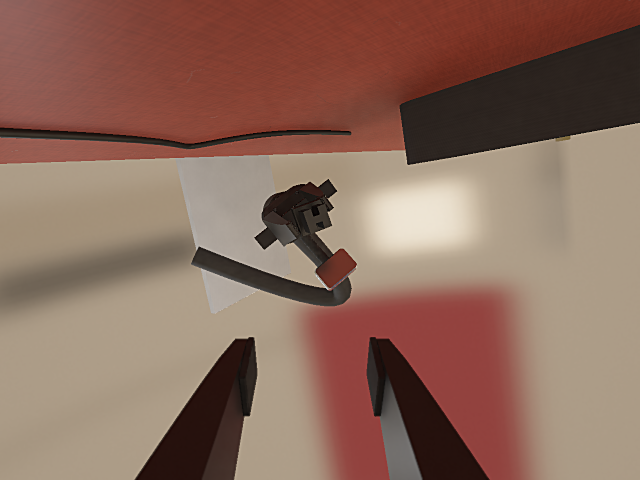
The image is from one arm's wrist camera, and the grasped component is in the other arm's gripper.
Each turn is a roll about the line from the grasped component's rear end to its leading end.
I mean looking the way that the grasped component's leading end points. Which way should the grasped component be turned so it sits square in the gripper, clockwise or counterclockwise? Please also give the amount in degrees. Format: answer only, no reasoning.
clockwise, 18°
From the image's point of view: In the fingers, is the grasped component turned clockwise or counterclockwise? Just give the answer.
clockwise
